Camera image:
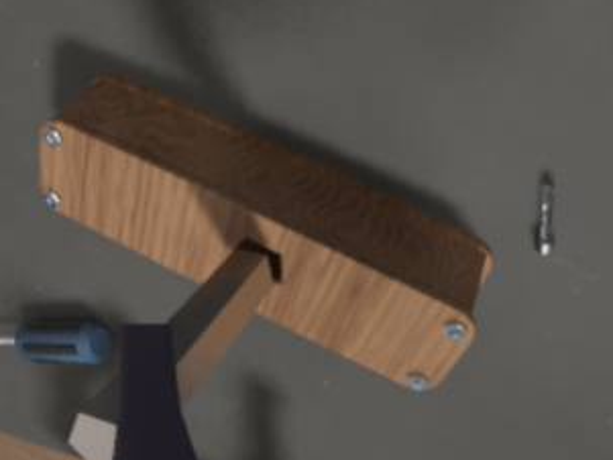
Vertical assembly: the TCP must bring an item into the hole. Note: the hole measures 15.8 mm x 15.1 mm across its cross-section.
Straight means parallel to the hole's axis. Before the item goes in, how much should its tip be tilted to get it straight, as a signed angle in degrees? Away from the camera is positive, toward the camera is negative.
-18°

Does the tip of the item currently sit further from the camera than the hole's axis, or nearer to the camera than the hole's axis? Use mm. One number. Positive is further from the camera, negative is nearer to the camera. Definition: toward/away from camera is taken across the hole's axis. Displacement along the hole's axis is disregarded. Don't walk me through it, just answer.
-3.1

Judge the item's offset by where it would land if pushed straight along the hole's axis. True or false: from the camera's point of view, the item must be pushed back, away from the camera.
True

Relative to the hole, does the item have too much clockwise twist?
No.

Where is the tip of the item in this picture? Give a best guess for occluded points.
x=249, y=272

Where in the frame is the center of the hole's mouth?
x=256, y=264

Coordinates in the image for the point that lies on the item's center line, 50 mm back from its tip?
x=162, y=375

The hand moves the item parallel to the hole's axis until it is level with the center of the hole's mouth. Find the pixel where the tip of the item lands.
x=259, y=256

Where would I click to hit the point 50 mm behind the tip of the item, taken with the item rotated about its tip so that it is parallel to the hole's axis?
x=151, y=423
